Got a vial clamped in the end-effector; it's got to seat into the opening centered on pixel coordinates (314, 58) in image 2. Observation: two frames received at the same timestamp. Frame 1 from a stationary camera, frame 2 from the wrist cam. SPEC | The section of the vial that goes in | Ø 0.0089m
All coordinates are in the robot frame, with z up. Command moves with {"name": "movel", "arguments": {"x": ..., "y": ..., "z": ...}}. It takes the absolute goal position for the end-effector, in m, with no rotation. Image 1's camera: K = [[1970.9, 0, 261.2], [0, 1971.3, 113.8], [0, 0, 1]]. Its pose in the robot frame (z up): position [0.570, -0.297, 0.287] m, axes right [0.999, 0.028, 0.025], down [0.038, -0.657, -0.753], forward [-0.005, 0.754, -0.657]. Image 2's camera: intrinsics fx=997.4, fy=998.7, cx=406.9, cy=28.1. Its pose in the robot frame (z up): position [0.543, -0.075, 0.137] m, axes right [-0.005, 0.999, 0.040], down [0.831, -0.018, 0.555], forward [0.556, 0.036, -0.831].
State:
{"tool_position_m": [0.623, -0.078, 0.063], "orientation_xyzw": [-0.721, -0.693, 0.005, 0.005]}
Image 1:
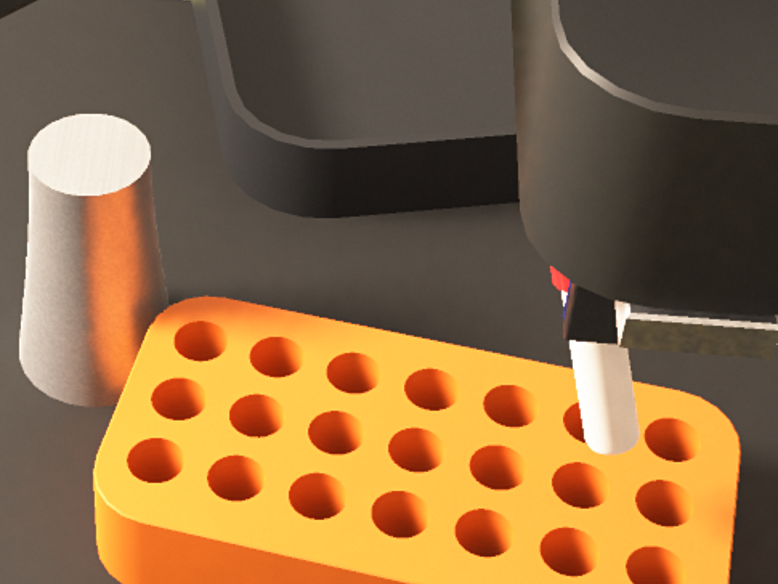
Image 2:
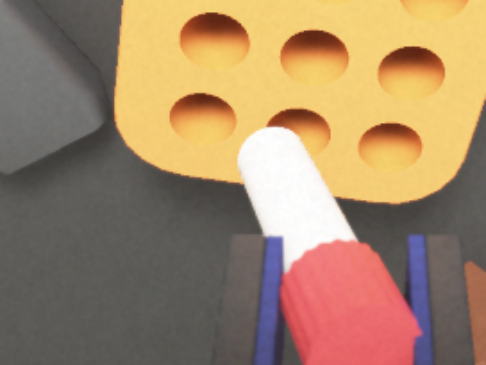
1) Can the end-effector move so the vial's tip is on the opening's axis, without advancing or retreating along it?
{"name": "movel", "arguments": {"x": 0.621, "y": -0.073, "z": 0.063}}
